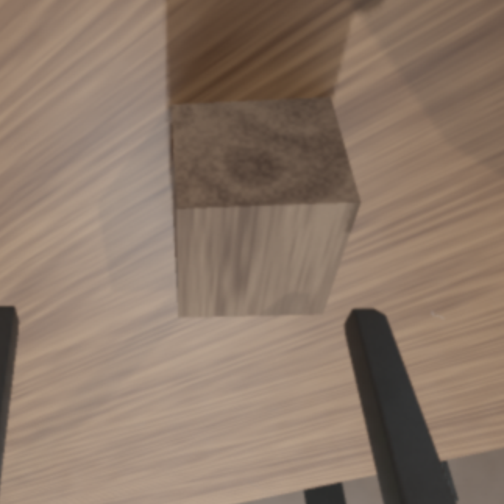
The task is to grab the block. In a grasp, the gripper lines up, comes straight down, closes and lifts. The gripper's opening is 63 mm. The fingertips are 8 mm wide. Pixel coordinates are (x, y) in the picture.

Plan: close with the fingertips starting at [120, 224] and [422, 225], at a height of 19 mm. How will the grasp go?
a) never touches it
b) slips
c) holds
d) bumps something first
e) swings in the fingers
c
